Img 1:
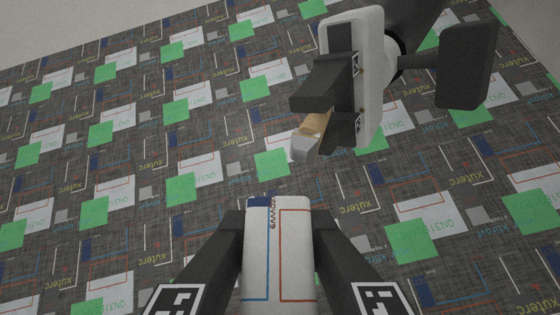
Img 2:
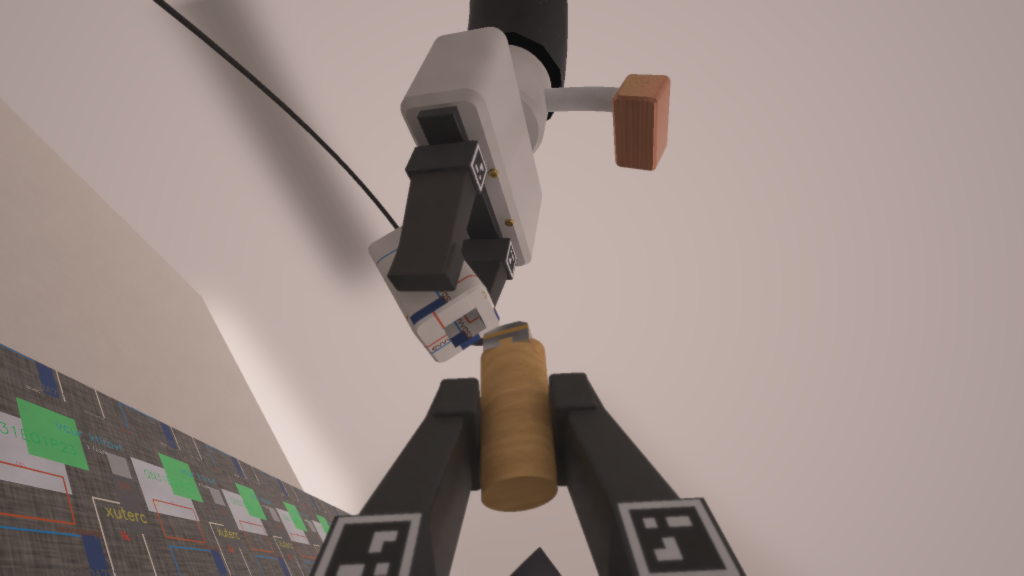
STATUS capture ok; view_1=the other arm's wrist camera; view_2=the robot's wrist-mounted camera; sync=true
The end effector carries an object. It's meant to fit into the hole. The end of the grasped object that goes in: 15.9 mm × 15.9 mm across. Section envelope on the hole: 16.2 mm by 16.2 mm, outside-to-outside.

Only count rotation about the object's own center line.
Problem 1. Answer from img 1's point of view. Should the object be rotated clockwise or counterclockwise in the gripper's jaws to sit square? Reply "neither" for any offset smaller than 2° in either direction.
Counterclockwise
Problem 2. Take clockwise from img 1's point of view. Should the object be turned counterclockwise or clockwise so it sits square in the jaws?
Counterclockwise
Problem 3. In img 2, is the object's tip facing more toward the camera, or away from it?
Away
